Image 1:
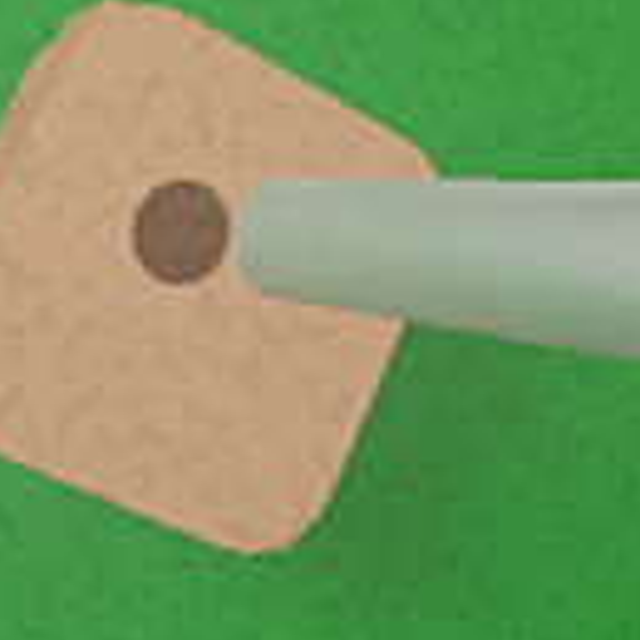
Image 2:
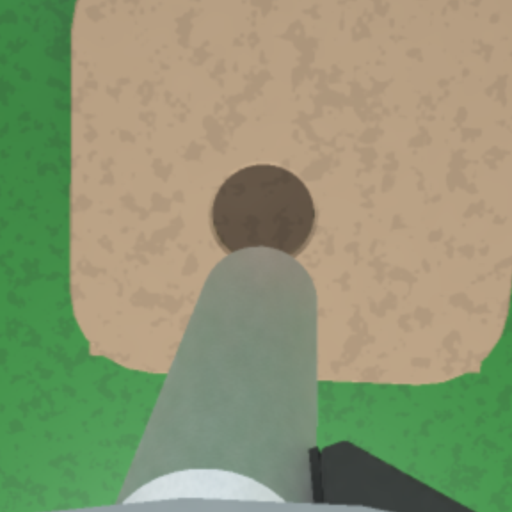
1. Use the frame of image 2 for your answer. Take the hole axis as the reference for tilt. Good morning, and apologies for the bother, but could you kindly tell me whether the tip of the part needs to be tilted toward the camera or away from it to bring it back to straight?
Toward

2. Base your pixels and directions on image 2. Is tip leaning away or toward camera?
away

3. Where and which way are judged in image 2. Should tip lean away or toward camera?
toward

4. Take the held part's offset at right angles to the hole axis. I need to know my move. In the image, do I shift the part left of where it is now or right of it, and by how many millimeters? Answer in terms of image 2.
Right of it, 1.2 mm

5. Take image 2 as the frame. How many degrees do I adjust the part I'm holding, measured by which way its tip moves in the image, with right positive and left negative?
-3°
